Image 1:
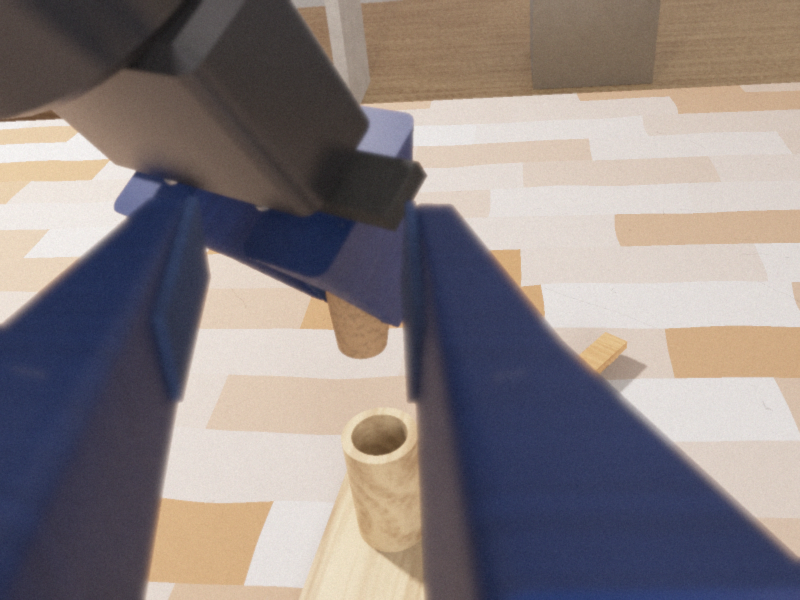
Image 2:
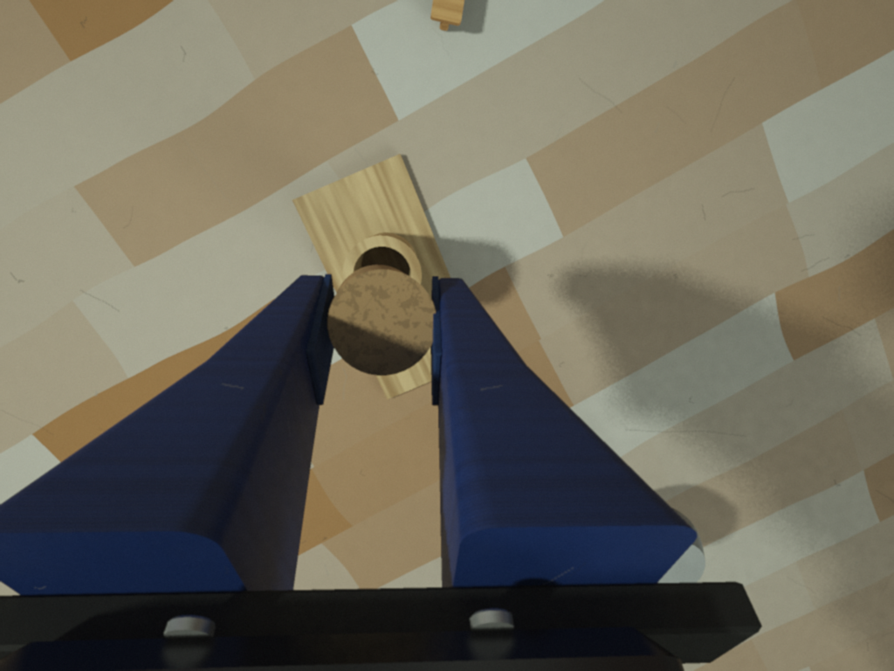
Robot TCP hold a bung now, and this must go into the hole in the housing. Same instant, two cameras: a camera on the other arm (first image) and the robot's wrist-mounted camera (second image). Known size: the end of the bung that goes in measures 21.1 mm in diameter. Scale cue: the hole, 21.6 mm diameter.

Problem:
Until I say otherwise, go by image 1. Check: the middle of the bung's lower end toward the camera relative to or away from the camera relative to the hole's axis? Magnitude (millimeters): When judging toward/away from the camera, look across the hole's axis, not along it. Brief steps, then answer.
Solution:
Leading end at (362, 342), hole at (379, 434)
Gap along the axis ≈ 45.2 mm
Pushed straight in, it lands at (377, 435)
Its miss has a component of 1.1 px toward the camera
Scale that way ≈ 1.9 px/mm
Offset = 1.1 / 1.9 = 0.6 mm
Final answer: Toward, 0.6 mm
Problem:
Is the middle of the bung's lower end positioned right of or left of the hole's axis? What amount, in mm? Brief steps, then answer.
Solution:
Leading end at (362, 342), hole at (379, 434)
Gap along the axis ≈ 45.2 mm
Pushed straight in, it lands at (377, 435)
Its miss has a component of 2.3 px left
Scale that way ≈ 2.66 px/mm
Offset = 2.3 / 2.66 = 0.9 mm
Final answer: Left, 0.9 mm
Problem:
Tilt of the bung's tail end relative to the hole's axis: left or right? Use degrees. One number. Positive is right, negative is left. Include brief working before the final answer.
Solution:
Leading end at (362, 342)
10 mm back along its center line: (360, 319)
If it were straight, that would be at (358, 318)
The difference has a component of 2.2 px right
At about 3.0 px/mm, that's 2.2 / 3.0 = 0.7 mm
Its tail end leans asin(0.7 / 10) = 4° that way, so its leading end points left
Final answer: +4
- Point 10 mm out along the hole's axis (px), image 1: (376, 415)
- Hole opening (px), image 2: (382, 275)
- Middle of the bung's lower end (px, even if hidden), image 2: (375, 297)
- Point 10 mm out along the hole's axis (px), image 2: (381, 278)
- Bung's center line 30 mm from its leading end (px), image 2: (381, 316)
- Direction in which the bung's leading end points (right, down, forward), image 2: [-0.18, -0.23, 0.96]
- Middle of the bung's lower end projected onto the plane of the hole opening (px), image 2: (381, 278)
